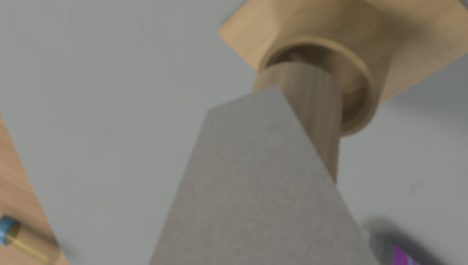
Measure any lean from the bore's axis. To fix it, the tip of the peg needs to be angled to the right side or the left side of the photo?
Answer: It needs to be angled to the right side.
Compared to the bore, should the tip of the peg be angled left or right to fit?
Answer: Right.
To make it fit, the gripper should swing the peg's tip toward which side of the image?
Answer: Right
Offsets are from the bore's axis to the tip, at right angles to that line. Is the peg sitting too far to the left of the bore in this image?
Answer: Yes
